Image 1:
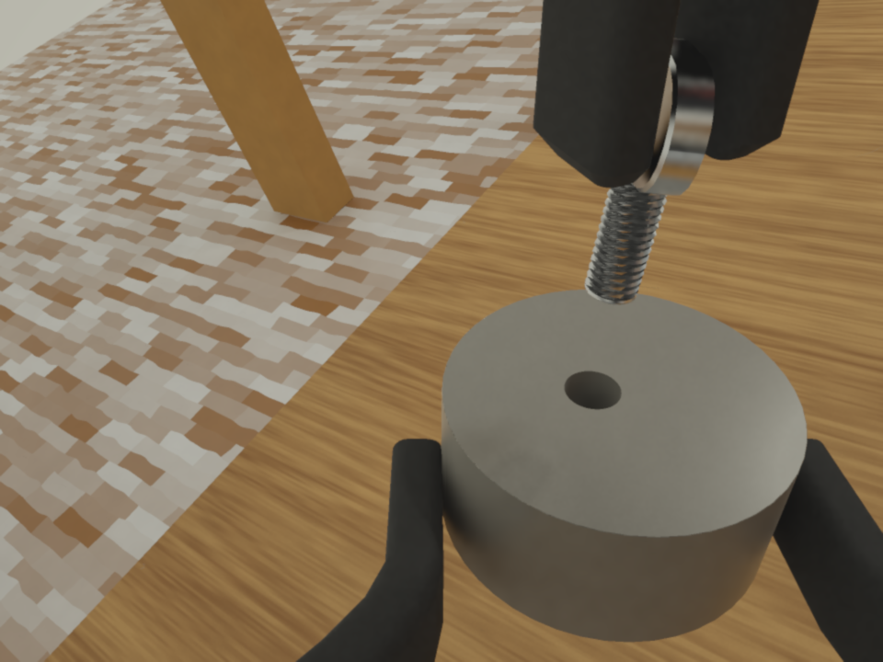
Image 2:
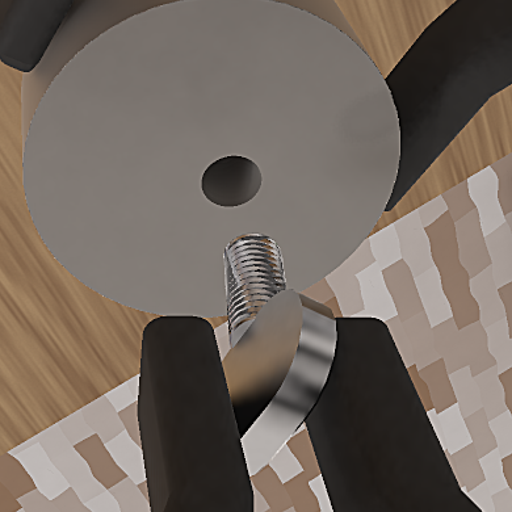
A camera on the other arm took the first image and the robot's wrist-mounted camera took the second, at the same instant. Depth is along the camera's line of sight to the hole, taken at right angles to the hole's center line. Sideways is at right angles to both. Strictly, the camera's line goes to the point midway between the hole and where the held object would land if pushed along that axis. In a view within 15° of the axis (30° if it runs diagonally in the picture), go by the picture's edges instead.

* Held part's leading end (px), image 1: [609, 291]
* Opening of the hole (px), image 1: [592, 389]
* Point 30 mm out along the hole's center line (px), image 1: [639, 106]
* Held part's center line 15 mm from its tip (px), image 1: [653, 136]
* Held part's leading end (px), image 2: [252, 254]
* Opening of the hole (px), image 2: [231, 181]
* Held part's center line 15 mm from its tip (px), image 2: [263, 368]
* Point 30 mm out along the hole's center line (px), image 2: [300, 393]
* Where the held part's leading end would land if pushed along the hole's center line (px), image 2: [229, 182]
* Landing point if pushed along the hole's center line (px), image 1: [593, 388]
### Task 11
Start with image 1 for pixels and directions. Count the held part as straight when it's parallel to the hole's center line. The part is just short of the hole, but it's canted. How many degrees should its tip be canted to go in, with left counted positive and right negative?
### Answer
-5°
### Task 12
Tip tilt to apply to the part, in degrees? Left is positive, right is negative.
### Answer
-5°
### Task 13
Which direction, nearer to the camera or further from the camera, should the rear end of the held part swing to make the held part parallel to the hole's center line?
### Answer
Nearer
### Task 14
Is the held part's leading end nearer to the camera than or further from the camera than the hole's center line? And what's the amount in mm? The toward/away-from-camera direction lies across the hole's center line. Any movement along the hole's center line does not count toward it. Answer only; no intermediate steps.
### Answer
0.2 mm further
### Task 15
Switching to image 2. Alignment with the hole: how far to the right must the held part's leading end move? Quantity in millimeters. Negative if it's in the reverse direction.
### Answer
+0.2
